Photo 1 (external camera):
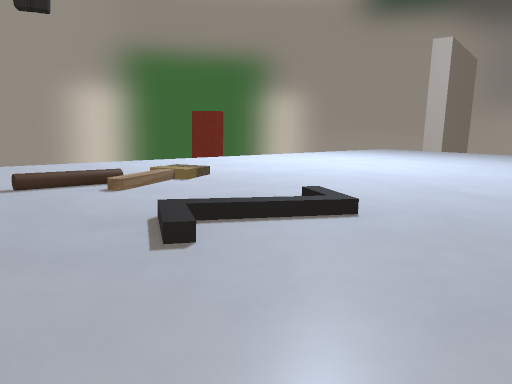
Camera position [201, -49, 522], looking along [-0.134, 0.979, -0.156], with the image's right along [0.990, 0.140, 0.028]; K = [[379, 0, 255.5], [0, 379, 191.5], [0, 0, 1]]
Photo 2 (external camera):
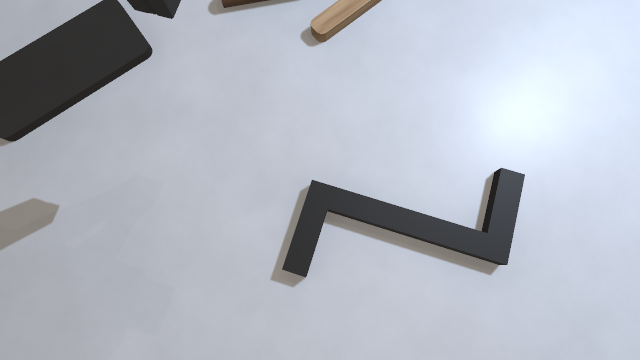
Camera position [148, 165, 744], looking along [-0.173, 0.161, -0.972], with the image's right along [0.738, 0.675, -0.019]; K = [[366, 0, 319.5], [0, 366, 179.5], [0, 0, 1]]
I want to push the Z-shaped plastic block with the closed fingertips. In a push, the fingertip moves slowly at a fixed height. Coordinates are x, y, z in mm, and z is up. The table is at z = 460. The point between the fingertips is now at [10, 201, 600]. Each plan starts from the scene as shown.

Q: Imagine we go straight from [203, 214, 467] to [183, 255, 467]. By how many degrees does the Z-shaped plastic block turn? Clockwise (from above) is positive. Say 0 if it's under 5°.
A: -18

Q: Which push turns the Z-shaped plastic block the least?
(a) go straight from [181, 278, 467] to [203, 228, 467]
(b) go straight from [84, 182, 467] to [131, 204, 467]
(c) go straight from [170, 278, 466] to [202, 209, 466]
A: (b)

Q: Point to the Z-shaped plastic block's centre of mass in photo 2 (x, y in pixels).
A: [404, 221]

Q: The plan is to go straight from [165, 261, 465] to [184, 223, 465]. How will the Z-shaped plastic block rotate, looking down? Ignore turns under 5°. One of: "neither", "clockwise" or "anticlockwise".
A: clockwise

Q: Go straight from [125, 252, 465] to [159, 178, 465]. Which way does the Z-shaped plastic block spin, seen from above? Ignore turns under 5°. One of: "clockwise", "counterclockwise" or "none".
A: counterclockwise

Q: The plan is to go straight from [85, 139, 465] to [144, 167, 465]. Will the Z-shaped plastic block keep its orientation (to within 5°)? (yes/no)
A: no
